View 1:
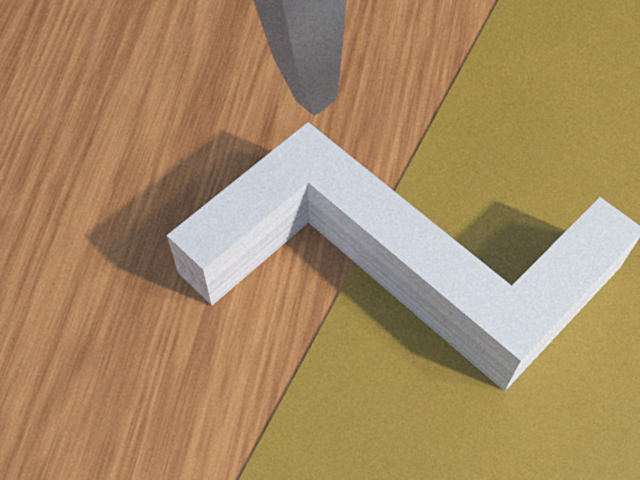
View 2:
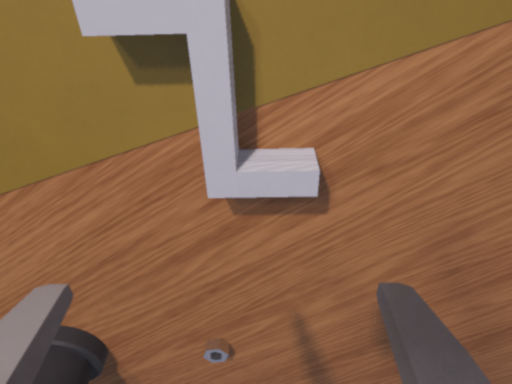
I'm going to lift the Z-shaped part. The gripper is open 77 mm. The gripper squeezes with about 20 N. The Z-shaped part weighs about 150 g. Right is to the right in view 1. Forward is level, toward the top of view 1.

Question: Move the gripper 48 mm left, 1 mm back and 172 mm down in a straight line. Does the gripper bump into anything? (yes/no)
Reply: yes
